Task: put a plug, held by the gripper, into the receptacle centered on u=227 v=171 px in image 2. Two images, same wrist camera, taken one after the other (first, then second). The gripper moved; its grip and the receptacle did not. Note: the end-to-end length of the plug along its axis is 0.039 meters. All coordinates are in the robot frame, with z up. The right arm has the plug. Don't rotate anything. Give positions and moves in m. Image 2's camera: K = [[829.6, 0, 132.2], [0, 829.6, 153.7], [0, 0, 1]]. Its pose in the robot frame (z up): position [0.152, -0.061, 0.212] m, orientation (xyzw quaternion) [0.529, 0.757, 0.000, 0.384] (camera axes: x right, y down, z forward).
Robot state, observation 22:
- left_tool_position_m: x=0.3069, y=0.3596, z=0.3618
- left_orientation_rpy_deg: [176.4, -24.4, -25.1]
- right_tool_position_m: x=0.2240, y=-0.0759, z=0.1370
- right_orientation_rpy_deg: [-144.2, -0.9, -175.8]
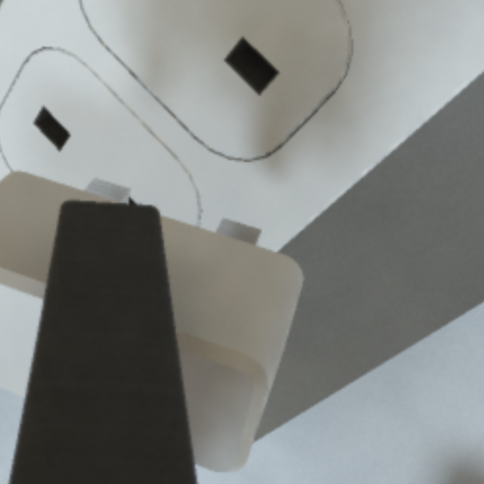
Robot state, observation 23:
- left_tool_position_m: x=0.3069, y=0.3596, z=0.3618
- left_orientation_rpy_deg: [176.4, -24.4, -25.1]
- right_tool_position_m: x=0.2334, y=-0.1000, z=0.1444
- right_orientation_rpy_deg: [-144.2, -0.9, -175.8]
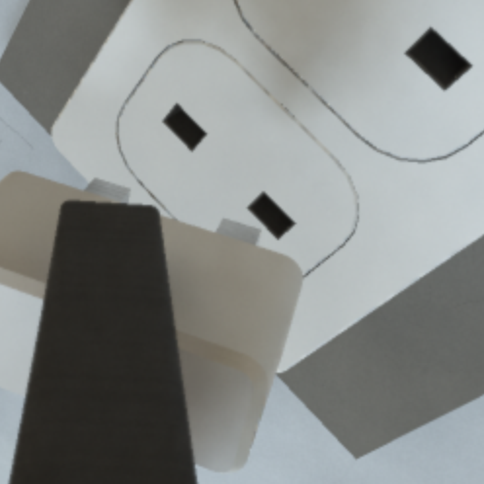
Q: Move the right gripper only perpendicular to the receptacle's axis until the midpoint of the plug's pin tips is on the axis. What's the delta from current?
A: x=0.0021, y=-0.0007, z=0.0000
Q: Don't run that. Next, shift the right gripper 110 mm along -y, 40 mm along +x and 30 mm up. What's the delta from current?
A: x=0.0400, y=-0.1100, z=0.0300
